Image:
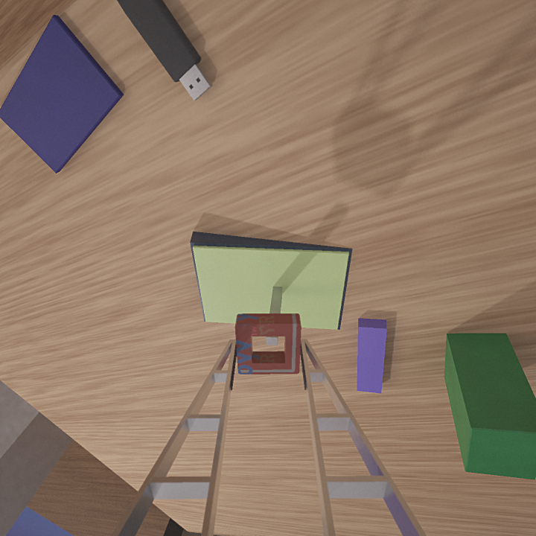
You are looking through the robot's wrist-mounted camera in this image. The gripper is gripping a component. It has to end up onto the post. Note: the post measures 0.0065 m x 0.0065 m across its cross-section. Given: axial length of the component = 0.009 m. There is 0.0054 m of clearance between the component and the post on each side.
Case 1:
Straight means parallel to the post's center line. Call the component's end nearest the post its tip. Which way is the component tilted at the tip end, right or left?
Left

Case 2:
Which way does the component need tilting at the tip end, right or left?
Right

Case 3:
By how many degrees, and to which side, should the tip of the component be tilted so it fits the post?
5° to the right

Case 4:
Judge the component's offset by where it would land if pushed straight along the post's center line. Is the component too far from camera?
No

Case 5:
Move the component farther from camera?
Yes

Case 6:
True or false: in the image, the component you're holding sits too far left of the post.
True

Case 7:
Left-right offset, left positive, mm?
2.1 mm

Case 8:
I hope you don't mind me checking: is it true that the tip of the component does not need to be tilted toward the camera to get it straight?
No

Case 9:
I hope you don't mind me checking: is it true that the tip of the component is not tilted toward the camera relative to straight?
Yes
